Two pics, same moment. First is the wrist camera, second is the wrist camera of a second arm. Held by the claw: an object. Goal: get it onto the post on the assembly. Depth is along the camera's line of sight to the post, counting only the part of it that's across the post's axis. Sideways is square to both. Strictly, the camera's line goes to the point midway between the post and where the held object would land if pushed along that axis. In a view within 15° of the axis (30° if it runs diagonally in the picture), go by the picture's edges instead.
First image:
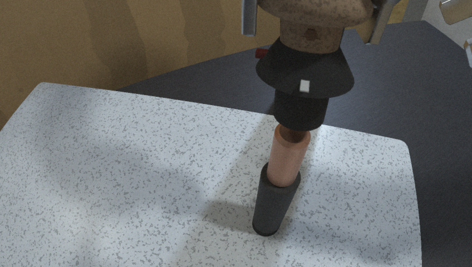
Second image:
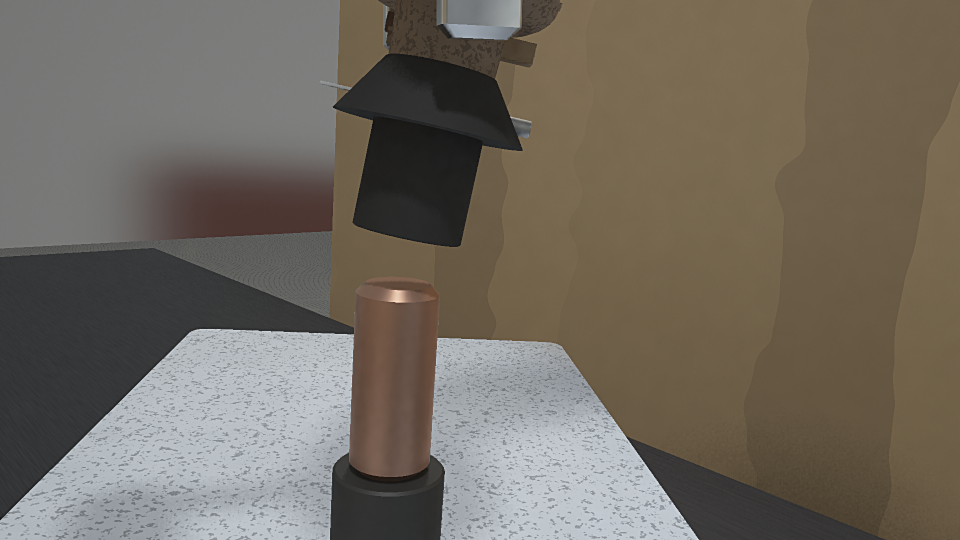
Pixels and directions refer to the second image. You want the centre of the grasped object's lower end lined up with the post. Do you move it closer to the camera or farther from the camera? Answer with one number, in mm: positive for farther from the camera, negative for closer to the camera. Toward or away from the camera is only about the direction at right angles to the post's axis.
0.5
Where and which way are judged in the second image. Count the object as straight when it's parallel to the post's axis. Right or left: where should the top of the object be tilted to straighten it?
left
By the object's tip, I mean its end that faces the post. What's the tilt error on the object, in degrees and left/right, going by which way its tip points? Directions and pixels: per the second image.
9° left
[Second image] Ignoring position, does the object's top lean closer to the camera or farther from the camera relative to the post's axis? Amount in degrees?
3° farther
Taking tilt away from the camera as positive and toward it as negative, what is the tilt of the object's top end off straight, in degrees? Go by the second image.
+3°
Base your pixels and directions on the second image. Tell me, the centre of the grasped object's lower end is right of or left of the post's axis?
Right
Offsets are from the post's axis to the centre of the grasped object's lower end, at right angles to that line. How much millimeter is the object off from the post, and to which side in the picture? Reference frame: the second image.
1.2 mm to the right
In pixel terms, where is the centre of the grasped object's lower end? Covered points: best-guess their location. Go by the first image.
(298, 114)
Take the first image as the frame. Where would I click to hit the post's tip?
(293, 131)
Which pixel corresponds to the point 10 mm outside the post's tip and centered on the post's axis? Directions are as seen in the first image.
(297, 117)
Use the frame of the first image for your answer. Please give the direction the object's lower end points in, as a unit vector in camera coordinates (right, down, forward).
[0.02, 0.74, 0.67]
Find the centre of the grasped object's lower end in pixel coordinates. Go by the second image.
(406, 234)
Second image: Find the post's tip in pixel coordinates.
(398, 283)
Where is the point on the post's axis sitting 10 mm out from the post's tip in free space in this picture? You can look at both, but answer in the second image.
(400, 235)
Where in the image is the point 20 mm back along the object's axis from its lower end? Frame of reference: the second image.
(426, 138)
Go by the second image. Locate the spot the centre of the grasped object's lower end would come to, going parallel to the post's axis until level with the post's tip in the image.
(404, 284)
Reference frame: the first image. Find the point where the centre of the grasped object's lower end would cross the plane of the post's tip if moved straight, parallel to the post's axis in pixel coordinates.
(294, 129)
